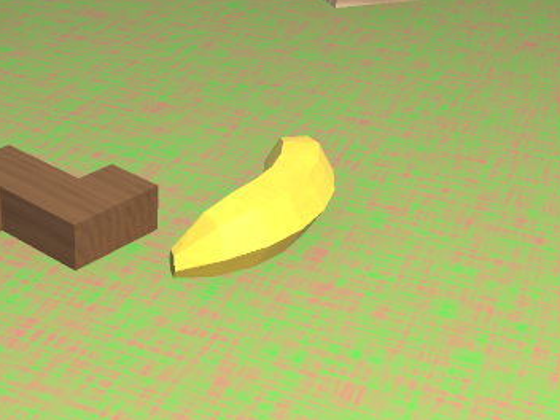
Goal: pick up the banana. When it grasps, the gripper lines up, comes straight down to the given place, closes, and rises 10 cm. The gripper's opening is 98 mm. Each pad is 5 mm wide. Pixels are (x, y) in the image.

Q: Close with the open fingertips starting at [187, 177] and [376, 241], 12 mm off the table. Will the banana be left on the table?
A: No
